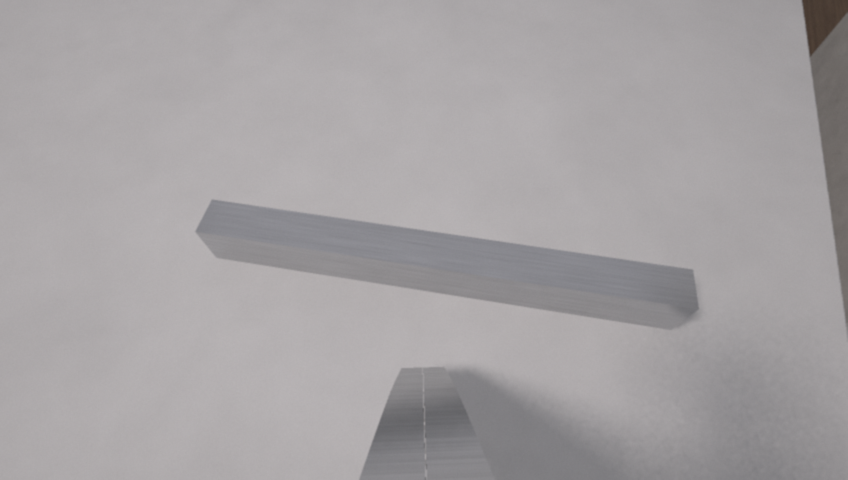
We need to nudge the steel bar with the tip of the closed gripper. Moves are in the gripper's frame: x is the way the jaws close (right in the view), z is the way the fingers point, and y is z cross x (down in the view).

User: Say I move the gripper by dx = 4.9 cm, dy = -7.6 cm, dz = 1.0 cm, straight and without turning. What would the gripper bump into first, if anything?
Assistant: Nothing

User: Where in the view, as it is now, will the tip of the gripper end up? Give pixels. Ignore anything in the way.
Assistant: (549, 173)

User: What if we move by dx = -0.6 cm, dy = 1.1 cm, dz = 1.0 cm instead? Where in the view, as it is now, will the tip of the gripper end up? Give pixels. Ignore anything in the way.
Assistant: (407, 411)
